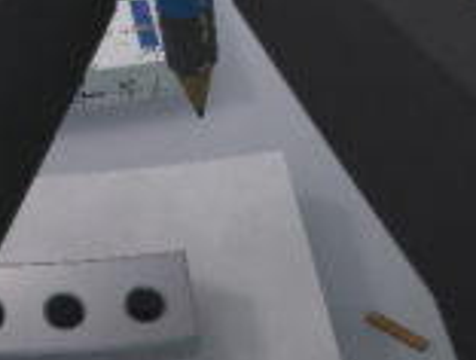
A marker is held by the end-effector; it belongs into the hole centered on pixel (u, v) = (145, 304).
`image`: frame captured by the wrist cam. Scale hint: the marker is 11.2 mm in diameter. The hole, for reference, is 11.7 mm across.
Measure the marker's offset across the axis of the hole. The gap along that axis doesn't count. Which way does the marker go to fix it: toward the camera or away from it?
Toward the camera, 23.3 mm.

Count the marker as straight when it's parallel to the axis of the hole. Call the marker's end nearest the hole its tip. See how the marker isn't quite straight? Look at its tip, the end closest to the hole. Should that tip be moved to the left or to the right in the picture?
Left

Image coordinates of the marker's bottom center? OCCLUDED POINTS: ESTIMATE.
(200, 117)

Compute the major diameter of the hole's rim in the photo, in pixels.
38 px

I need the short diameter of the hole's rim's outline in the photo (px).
33 px

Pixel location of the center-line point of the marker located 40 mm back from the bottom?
(185, 13)

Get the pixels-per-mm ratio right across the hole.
3.3

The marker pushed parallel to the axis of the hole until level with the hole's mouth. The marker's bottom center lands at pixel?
(186, 241)

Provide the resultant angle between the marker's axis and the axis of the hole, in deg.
7°
